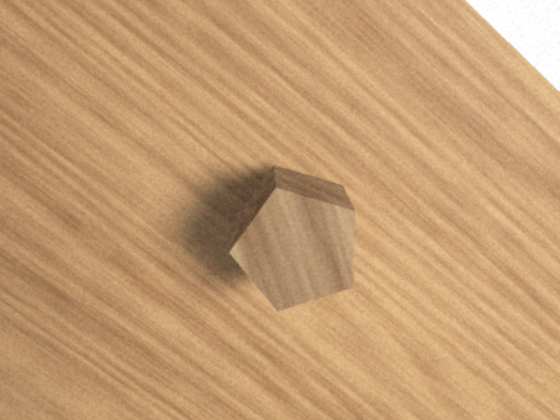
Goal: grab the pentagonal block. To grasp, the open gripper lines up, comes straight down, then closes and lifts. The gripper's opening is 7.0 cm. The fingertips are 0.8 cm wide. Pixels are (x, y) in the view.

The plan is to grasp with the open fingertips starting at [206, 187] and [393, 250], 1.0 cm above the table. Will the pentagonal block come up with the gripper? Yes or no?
Yes
